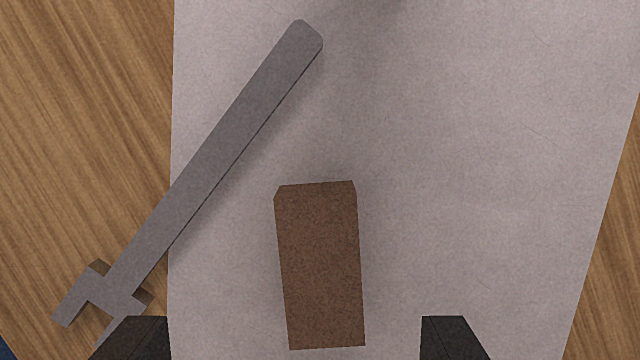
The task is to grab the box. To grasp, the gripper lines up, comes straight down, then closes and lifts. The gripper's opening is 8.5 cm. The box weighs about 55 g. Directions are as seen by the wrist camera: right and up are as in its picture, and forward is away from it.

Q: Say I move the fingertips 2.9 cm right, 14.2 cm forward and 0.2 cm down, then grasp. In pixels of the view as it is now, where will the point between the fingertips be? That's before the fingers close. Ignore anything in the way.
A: [348, 259]

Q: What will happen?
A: A finger hits the box on the way in.
